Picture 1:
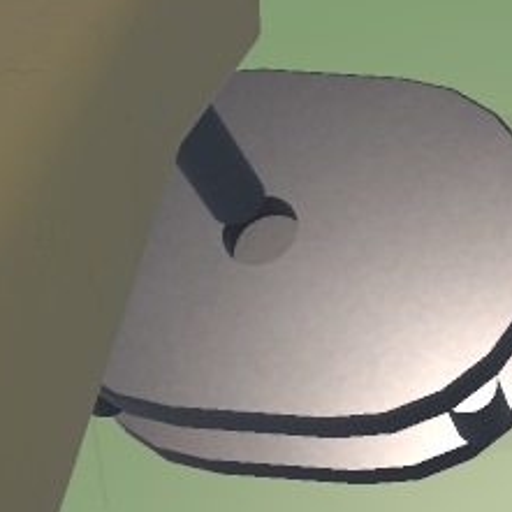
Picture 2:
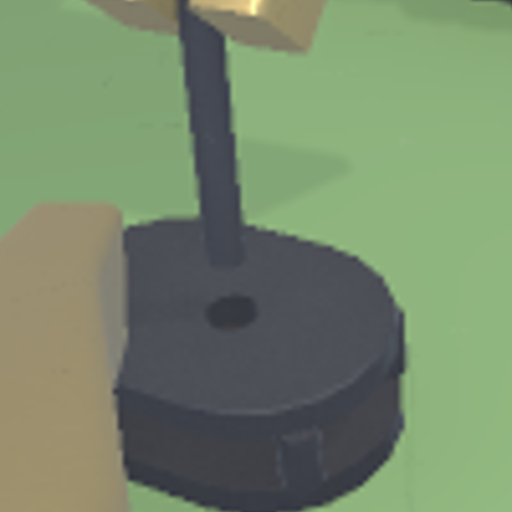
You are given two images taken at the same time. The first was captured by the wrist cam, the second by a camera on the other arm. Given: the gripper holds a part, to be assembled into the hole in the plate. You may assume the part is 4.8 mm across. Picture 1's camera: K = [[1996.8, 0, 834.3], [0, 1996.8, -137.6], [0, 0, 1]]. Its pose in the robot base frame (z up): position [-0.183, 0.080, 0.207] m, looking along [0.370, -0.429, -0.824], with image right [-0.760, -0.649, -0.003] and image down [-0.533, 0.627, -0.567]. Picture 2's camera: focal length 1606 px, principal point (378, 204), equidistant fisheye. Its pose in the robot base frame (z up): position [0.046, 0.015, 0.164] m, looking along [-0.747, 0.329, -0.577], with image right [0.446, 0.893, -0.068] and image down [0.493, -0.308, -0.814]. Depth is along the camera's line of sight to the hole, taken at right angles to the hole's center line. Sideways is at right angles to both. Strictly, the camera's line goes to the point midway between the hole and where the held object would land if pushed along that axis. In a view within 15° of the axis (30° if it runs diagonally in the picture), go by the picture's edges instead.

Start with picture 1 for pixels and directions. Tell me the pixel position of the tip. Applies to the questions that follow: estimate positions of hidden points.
(237, 199)
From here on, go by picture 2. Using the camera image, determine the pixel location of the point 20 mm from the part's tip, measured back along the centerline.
(210, 114)
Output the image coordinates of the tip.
(225, 256)
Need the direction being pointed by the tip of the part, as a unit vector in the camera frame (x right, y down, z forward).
[0.03, 0.79, 0.62]
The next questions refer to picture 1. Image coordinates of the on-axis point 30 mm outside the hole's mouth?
(164, 64)
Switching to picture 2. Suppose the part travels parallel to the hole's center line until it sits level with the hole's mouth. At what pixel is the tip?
(234, 308)
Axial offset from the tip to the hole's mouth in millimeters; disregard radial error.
7.9 mm
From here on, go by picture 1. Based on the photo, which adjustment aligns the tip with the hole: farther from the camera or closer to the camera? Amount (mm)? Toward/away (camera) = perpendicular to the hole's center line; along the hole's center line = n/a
0.6 mm farther
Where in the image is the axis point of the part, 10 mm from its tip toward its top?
(199, 142)
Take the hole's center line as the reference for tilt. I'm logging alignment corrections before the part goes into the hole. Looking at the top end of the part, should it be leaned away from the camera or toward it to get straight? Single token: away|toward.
toward
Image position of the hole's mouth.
(260, 230)
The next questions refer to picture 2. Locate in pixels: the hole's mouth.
(232, 312)
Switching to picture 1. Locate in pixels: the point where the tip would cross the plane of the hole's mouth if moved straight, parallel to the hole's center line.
(259, 237)
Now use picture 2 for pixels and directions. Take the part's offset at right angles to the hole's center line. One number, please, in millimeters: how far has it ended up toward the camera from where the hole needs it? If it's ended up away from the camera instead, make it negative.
-0.6 mm
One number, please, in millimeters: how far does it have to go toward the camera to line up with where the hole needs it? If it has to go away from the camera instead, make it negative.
+0.6 mm
